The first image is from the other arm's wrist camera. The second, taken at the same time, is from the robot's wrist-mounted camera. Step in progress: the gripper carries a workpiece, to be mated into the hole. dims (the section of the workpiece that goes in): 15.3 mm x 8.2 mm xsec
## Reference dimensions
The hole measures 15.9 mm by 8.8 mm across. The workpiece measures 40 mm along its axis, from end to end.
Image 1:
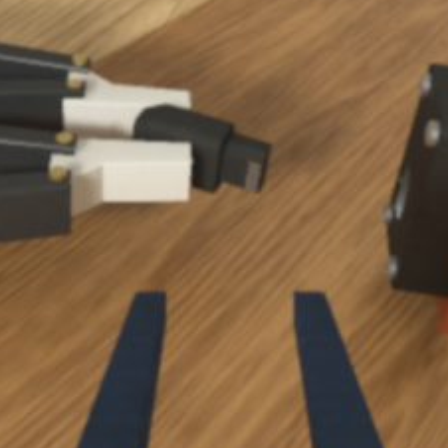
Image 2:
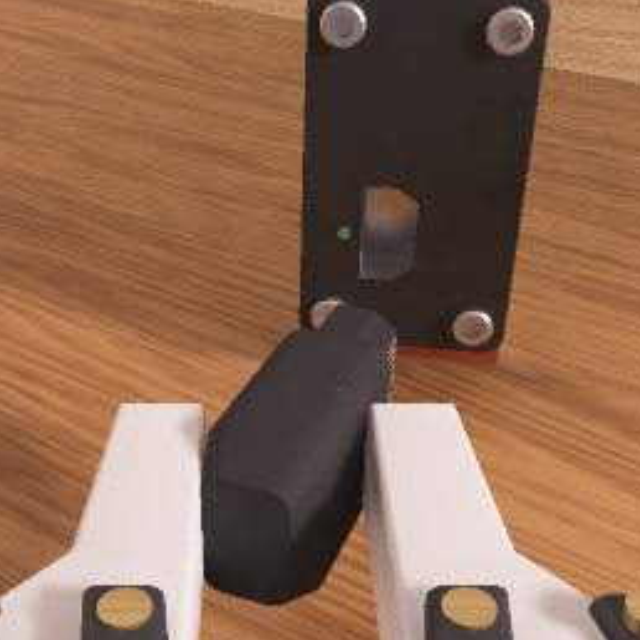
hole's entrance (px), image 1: [402, 195]
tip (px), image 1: [264, 171]
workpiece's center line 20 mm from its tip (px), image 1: [201, 152]
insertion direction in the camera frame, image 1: [0.99, 0.15, -0.03]
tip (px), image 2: [364, 360]
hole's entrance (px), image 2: [388, 235]
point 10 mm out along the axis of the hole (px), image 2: [384, 262]
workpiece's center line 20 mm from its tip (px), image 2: [312, 440]
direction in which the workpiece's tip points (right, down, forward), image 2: [0.38, -0.51, 0.77]
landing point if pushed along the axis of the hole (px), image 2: [384, 232]
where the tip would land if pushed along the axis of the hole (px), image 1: [402, 192]
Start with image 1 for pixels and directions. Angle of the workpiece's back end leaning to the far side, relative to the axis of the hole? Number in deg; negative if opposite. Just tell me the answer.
10
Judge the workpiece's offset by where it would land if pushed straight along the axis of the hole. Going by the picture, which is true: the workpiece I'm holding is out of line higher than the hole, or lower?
higher
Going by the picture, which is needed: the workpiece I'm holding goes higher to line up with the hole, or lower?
lower
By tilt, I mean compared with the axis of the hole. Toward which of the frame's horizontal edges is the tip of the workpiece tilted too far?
Toward the bottom edge
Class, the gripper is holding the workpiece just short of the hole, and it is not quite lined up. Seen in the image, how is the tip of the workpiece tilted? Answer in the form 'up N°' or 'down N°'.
down 9°
